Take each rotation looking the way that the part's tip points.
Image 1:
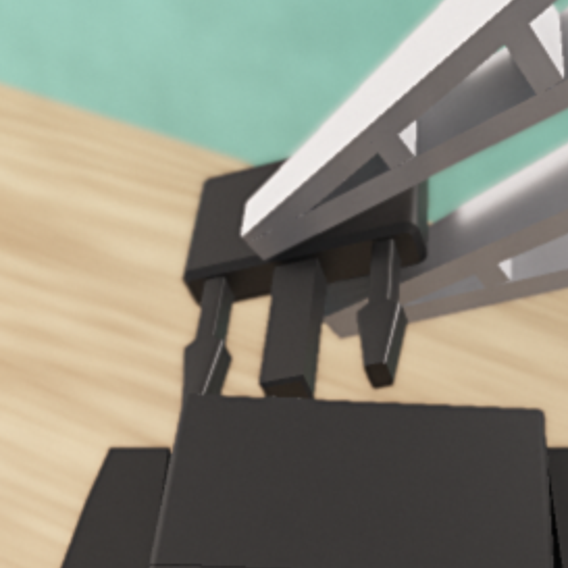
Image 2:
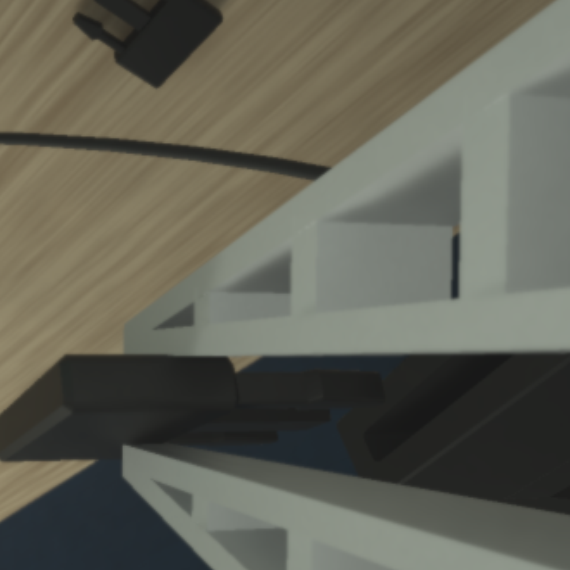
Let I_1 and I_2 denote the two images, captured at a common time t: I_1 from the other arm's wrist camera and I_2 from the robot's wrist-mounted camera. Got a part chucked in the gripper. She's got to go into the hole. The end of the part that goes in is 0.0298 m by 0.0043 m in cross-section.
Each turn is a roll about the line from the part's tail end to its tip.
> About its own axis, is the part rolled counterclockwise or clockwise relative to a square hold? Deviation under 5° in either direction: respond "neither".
Counterclockwise
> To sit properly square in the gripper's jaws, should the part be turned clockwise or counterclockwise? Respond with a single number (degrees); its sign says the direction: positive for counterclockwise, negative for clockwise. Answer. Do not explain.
-17.6
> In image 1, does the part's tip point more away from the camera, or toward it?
Toward
